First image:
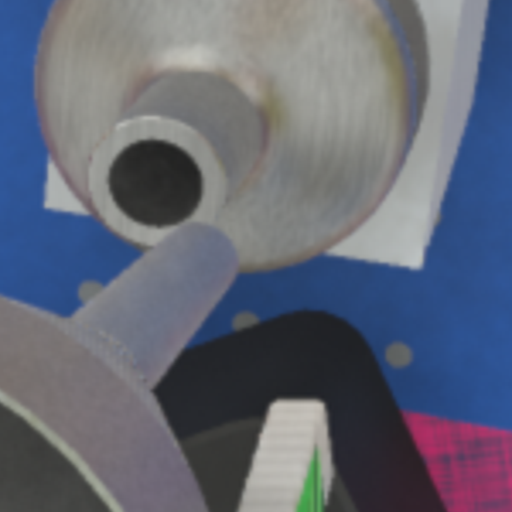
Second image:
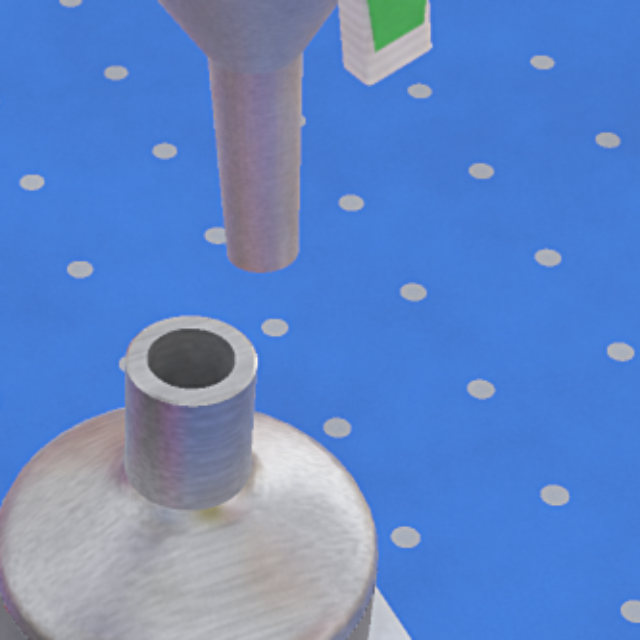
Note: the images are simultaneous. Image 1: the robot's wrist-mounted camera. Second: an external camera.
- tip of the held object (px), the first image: [200, 258]
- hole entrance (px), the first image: [155, 183]
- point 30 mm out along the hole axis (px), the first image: [87, 268]
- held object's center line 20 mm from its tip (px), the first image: [132, 330]
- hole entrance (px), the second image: [191, 358]
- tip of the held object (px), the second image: [262, 252]
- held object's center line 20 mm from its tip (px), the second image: [257, 126]
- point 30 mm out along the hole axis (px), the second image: [196, 201]
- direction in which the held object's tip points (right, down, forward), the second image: [0.09, 0.73, 0.67]
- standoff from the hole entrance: 30.2 mm
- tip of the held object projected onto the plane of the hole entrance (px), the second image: [252, 409]
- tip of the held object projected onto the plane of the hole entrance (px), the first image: [255, 174]
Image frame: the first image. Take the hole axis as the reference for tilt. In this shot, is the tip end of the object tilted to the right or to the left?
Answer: It's tilted to the right.
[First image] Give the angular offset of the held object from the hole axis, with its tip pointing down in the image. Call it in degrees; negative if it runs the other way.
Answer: -1
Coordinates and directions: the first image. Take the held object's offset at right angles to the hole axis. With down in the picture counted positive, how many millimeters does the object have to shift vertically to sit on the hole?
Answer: 1.3 mm
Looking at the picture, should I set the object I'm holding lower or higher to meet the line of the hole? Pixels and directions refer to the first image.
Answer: lower
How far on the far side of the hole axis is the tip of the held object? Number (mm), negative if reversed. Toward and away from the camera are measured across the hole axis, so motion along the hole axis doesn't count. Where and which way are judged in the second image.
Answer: -10.6
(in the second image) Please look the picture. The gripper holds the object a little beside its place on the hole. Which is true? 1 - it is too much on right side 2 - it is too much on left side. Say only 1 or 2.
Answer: 1
